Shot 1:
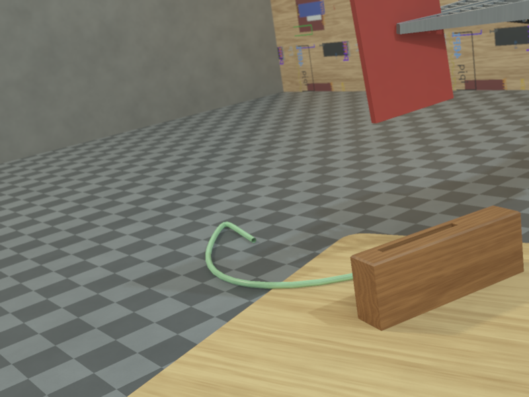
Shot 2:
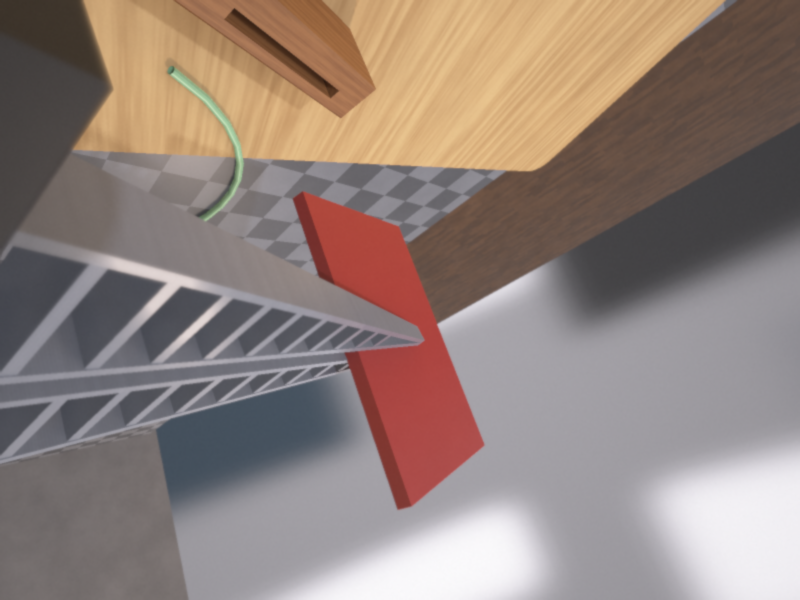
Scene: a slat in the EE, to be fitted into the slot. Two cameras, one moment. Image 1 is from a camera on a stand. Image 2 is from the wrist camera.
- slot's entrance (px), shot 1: (418, 237)
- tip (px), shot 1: (413, 110)
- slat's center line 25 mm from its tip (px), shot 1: (406, 65)
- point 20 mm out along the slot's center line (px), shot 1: (415, 204)
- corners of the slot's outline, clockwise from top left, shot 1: (376, 249), (451, 223), (458, 225), (382, 252)
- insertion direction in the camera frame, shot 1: [0.15, 0.95, 0.26]
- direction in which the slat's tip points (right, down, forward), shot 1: [0.21, 0.94, 0.25]
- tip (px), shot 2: (353, 214)
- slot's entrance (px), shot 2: (289, 59)
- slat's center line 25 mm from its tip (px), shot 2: (378, 281)
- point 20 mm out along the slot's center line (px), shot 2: (304, 99)
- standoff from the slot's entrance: 74.8 mm
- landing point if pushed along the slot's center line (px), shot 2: (292, 49)
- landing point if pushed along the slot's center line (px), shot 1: (426, 237)
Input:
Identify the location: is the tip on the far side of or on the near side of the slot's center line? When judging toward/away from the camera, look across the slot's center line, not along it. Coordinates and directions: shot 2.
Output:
near side
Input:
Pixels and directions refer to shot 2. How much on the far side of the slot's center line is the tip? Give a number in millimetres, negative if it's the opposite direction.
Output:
-4.0
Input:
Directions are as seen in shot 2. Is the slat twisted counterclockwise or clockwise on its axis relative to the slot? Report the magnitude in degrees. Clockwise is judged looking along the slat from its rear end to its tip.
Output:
0°
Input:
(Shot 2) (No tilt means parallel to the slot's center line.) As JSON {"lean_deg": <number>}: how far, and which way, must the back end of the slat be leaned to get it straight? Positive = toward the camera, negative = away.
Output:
{"lean_deg": 4}
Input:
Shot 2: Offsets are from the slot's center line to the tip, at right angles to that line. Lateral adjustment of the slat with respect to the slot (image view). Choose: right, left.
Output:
Left
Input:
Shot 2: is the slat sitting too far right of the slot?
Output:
yes
